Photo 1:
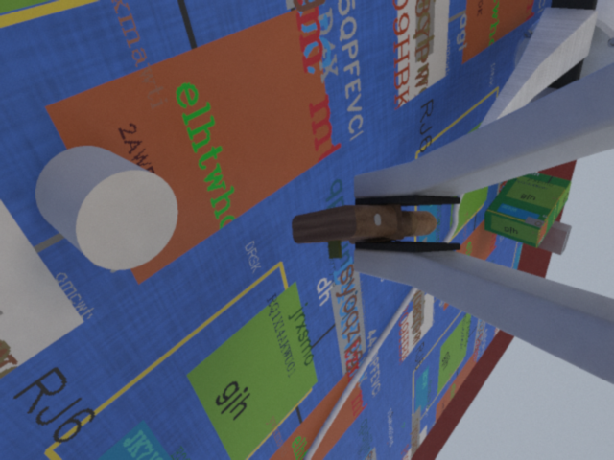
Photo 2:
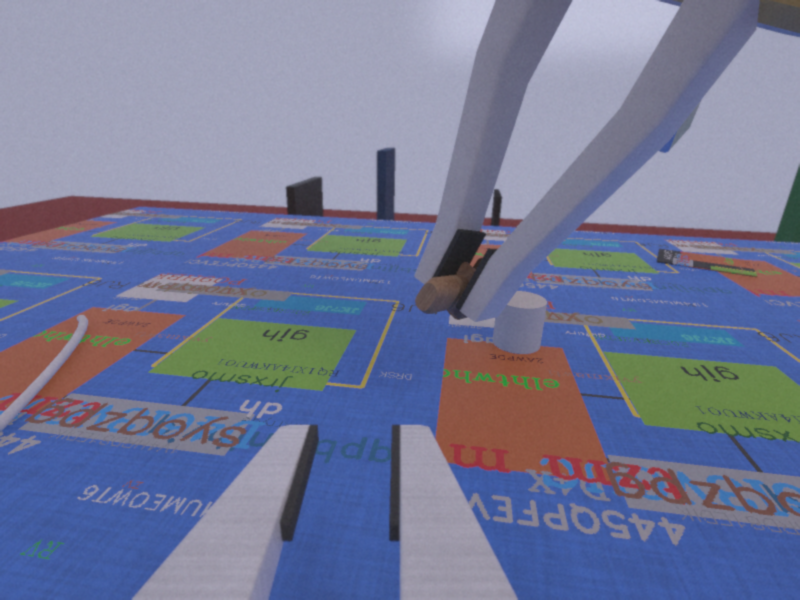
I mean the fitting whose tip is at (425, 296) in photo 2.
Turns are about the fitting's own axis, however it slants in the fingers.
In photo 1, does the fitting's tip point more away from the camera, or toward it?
away
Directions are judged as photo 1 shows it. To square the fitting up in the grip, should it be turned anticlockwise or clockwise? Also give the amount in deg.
6° clockwise
